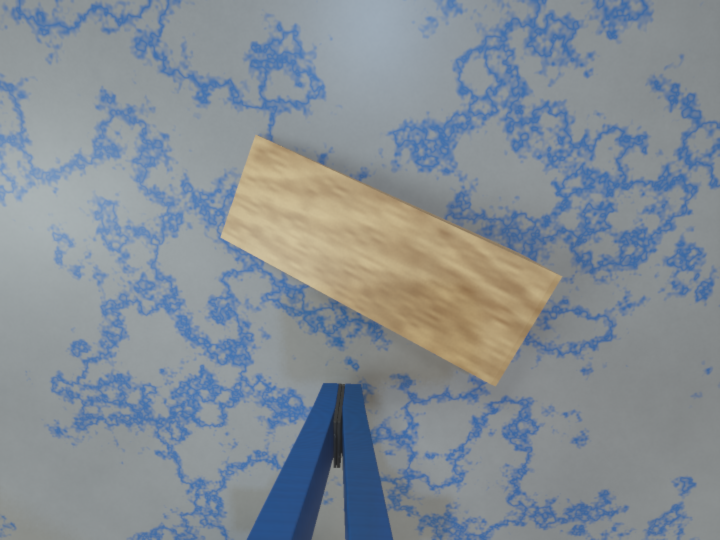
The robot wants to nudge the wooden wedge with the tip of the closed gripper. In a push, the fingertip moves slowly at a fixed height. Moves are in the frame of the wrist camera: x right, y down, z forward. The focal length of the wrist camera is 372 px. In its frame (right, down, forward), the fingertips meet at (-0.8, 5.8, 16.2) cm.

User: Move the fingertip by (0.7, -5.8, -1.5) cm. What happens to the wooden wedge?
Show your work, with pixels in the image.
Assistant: The push goes from (341, 404) to (357, 271).
In the image, it goes mostly up.
The center of mass is at (408, 267).
The push's line passes left of the center of mass.
Pushing up, left of the center of mass, turns it clockwise.
Answer: It slides, and turns clockwise by about 25° (seen from above).

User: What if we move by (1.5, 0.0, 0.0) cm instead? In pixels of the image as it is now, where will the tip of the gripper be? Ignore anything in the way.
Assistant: (376, 404)
